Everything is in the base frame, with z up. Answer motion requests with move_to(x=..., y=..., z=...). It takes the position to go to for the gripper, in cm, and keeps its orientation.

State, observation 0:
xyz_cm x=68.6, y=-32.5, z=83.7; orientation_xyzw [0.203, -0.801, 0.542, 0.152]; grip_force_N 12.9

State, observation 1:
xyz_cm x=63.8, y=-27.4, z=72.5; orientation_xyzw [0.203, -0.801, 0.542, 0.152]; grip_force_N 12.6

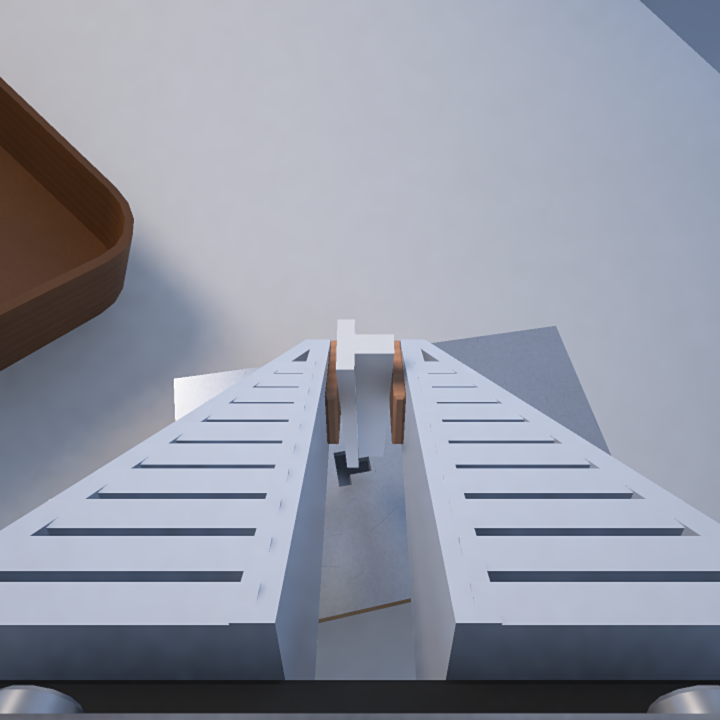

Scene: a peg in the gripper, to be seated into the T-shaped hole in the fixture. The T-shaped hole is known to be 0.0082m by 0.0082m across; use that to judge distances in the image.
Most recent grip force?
12.6 N
